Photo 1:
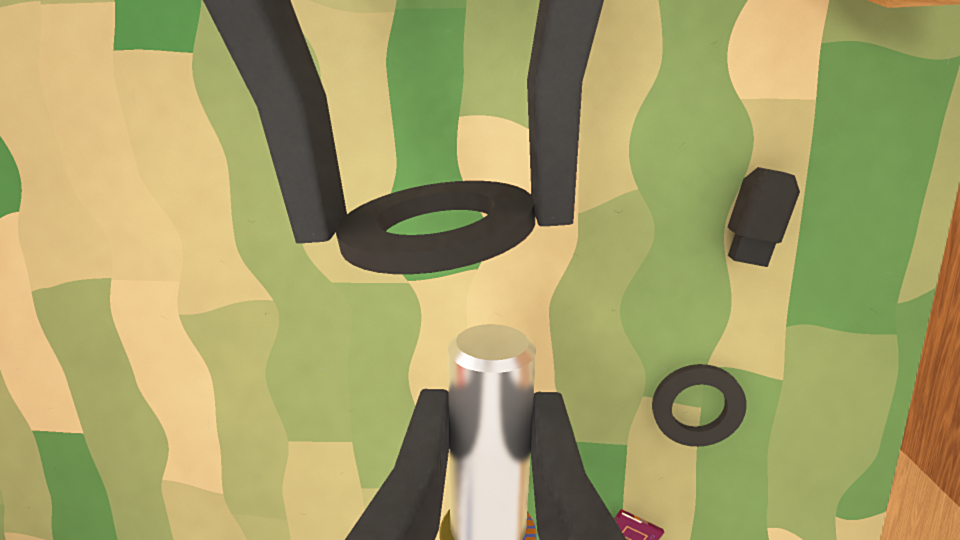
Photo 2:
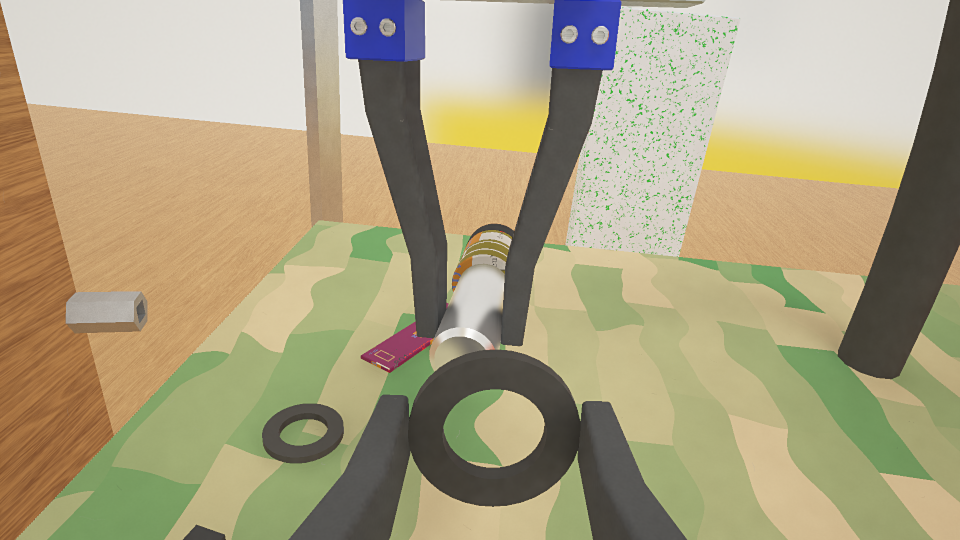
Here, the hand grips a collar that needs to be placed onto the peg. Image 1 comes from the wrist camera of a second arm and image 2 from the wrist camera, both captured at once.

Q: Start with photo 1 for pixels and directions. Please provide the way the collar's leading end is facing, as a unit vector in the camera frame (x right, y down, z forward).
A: [0.13, 0.89, 0.43]
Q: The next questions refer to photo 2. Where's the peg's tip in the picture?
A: (461, 361)
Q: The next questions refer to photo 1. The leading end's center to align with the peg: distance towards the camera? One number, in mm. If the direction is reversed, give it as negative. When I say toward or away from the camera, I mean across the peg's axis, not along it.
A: 2.9
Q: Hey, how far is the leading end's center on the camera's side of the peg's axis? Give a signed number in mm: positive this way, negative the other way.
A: -2.9
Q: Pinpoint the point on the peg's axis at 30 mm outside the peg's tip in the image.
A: (494, 223)
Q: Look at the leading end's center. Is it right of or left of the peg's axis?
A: Left
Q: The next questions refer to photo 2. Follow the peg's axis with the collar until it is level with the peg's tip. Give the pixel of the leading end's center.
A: (502, 371)
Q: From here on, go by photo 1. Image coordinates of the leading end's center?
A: (438, 230)
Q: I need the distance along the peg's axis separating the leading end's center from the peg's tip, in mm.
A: 27.3
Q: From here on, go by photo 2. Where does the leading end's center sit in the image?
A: (493, 425)
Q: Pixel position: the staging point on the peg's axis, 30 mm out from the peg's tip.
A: (444, 419)
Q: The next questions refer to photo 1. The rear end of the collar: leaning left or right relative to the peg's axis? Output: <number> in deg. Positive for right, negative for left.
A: -8
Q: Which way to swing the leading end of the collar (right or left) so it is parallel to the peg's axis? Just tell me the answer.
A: Left
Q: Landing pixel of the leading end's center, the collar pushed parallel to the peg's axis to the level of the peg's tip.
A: (440, 335)
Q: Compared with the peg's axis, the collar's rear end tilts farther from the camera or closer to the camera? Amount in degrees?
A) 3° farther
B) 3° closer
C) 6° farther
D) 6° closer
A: B
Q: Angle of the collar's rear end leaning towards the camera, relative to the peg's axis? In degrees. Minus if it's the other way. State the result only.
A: 3
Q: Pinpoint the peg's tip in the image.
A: (492, 341)
